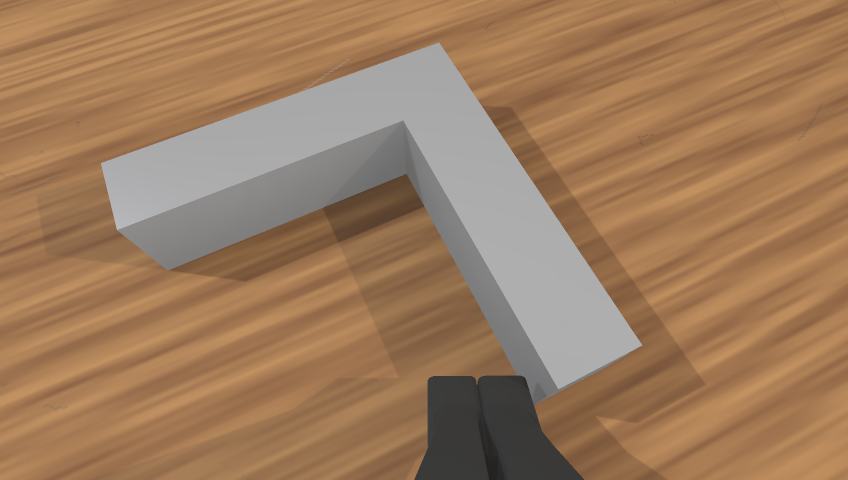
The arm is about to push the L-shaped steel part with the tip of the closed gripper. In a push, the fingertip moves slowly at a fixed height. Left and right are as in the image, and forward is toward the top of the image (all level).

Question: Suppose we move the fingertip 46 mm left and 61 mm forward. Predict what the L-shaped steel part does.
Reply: It slides, and turns clockwise by about 15° (seen from above).

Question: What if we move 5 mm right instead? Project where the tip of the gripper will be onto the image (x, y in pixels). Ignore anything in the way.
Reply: (501, 398)

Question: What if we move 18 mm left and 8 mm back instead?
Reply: (384, 440)

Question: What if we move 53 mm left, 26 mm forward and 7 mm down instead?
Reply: (239, 283)
